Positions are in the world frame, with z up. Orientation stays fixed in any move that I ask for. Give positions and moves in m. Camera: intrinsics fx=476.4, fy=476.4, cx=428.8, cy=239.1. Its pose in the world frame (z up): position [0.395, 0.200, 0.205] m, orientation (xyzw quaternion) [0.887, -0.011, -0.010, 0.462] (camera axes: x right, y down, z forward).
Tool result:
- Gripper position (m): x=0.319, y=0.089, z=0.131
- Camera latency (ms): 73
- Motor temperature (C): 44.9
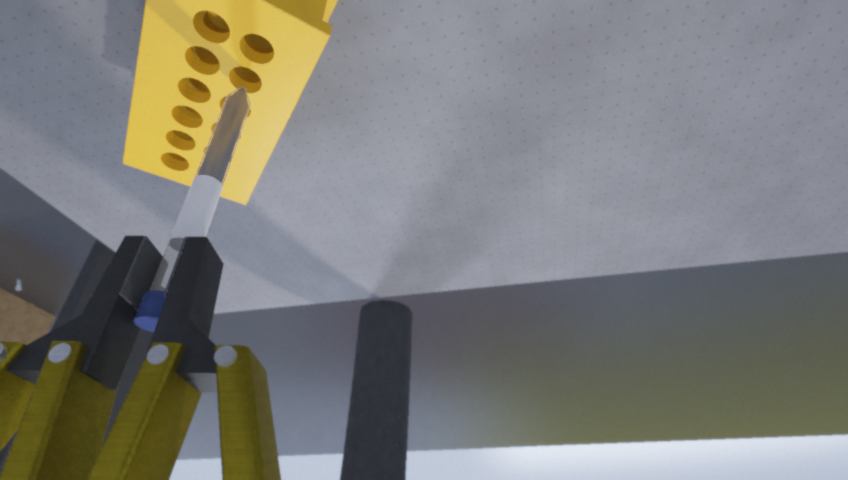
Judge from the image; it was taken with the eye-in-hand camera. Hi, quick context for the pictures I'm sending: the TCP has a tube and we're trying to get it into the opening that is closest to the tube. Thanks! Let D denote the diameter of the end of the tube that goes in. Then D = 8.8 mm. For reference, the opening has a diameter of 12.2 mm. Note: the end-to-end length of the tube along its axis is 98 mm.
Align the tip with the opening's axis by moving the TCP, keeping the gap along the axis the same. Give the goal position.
x=0.319, y=0.090, z=0.131
